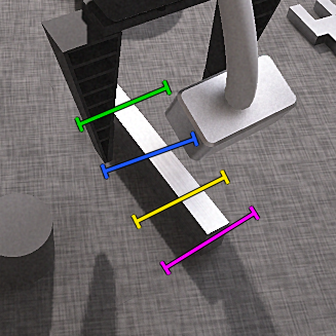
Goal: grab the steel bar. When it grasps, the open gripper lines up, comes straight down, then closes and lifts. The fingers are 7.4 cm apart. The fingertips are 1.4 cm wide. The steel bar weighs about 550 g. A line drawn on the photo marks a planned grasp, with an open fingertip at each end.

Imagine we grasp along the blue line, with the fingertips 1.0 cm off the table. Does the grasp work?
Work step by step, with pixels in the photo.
Open fingertips: (104, 171) and (194, 138)
Way in: clear.
The fingers overlap it by 1.9 cm from their tips.
Width at the pads: 1.8 cm
Once gripped, the pads press on it head-on.
Weight: about 550 g
Center of mass: (153, 161), 0.9 cm horizontally from the middle of where it's gripped
The pads can hold that.
Answer: Yes.
